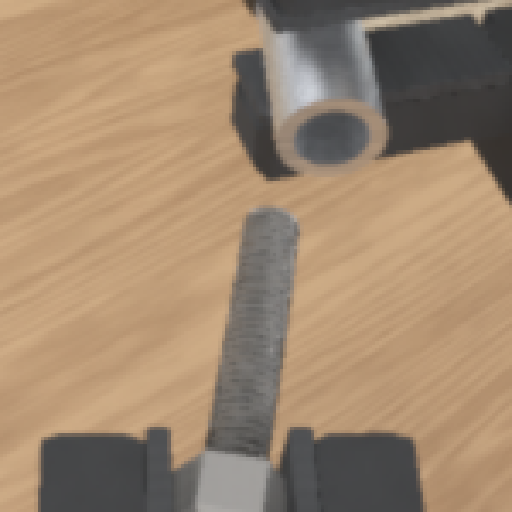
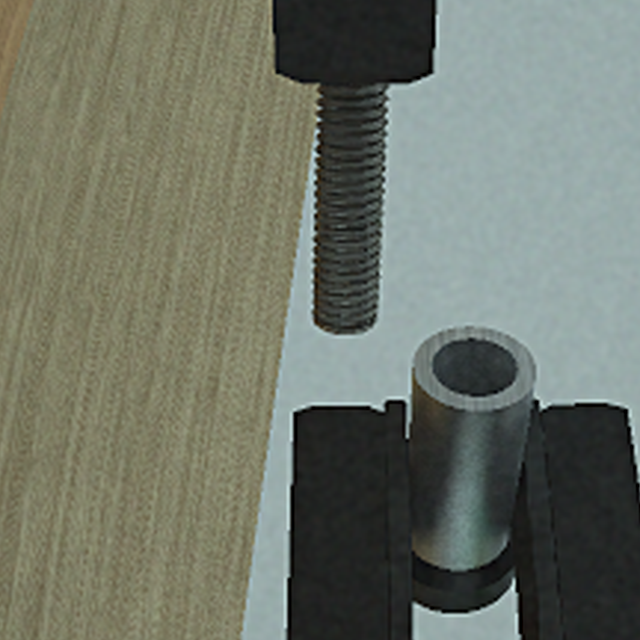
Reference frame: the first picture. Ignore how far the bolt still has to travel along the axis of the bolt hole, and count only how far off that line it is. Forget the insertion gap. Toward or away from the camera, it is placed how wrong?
Too far away from the camera
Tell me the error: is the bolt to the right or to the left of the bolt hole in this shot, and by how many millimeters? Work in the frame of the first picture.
To the left, 7 millimeters
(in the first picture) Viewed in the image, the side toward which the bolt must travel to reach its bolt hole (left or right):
Right
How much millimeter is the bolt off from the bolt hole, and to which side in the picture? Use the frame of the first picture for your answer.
7 mm to the left
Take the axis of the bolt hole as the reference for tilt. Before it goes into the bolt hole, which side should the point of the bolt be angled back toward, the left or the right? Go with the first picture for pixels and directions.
It should be angled back toward the left.
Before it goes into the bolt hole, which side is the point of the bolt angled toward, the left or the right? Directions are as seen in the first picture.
It's angled toward the right.
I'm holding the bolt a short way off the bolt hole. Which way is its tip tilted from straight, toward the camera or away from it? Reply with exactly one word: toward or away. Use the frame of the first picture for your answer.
away
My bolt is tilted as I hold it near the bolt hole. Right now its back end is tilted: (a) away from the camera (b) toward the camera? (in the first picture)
b
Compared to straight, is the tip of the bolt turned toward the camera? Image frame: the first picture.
No
